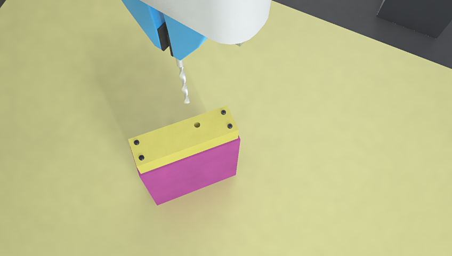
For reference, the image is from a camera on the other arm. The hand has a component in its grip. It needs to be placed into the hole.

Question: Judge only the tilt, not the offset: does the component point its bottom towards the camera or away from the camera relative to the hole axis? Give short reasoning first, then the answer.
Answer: Bottom at [186, 102]
30 mm back along its center line: [180, 68]
If it were straight, that would be at [182, 78]
The difference has a component of 11.3 px away from the camera
At about 1.26 px/mm, that's 11.3 / 1.26 = 9.0 mm
Its top leans asin(9.0 / 30) = 17° that way, so its bottom points towards the camera
Answer: towards
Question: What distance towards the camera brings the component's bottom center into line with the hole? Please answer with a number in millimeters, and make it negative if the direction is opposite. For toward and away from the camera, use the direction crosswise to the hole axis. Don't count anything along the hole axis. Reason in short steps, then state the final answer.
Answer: Bottom at [186, 102], hole at [197, 124]
Gap along the axis ≈ 36.3 mm
Pushed straight in, it lands at [190, 125]
Its miss has a component of 0.1 px towards the camera
Scale that way ≈ 1.09 px/mm
Offset = 0.1 / 1.09 = 0.1 mm
Answer: -0.1
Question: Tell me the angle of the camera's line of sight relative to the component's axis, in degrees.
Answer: 49
